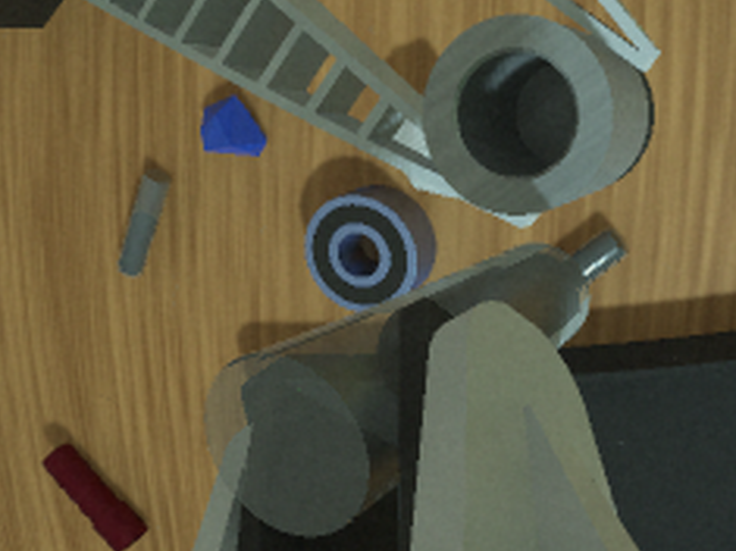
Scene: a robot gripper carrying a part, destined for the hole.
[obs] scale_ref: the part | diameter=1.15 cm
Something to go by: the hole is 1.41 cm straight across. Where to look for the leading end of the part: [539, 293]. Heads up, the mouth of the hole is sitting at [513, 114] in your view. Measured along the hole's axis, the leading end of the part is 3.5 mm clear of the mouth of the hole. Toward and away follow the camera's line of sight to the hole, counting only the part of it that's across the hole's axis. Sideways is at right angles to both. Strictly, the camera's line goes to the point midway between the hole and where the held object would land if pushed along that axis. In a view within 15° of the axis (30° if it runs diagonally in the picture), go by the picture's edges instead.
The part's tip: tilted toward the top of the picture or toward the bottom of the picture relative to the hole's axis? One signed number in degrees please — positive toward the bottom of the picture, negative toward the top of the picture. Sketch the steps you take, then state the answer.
Tip at [539, 293]
30 mm back along its center line: [410, 374]
If it were straight, that would be at [413, 376]
The difference has a component of 2.2 px toward the top of the picture
At about 13.24 px/mm, that's 2.2 / 13.24 = 0.2 mm
Its rear end leans asin(0.2 / 30) = 0° that way
Answer: 0
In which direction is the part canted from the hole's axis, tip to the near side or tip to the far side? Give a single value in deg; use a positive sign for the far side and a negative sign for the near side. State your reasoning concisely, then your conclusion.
If it were straight, the part would be seen about 22° from end-on
It's seen about 22° from end-on
Its rear end leans 22 - 22 = 0°
Answer: 0
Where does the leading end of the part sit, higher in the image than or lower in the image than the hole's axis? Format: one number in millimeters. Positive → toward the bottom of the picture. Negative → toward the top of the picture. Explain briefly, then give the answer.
Tip at [539, 293], hole at [513, 114]
Gap along the axis ≈ 3.5 mm
Pushed straight in, it lands at [549, 286]
Its miss has a component of 175.0 px toward the bottom of the picture
Scale that way ≈ 9.02 px/mm
Offset = 175.0 / 9.02 = 19.4 mm
Answer: 19.4
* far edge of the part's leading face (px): [496, 305]
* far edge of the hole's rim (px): [458, 135]
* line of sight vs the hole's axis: 19°
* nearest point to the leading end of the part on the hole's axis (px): [502, 115]
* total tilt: 1°
